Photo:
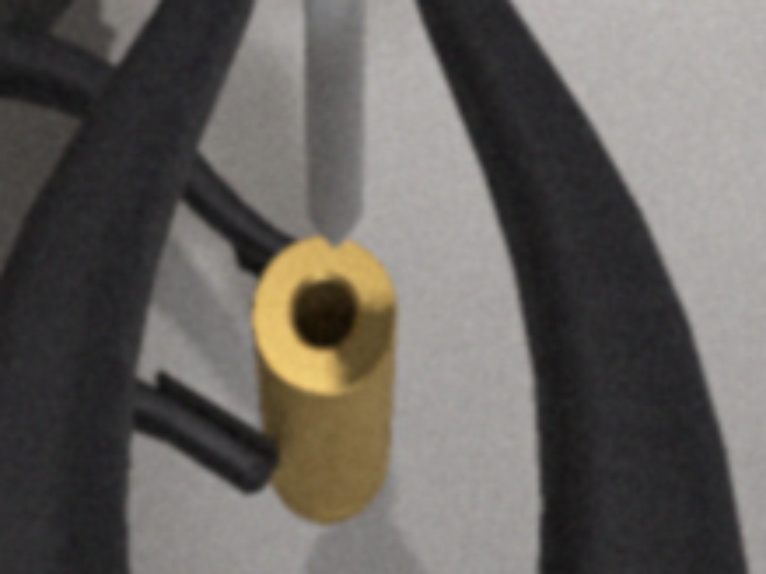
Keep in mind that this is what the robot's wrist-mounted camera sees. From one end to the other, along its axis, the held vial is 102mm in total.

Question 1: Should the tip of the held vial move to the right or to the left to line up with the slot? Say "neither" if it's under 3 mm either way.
neither
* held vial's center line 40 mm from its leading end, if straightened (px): (333, 82)
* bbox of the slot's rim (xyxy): [293, 277, 356, 345]
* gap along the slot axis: 23 mm
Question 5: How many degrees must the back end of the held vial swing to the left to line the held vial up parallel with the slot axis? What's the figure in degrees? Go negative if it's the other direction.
1
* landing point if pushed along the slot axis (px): (335, 315)
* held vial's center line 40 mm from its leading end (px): (335, 34)
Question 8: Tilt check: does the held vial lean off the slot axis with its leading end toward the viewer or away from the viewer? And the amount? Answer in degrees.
toward, 10 deg
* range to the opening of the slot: 22.4 cm
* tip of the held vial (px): (335, 241)
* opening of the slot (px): (324, 310)
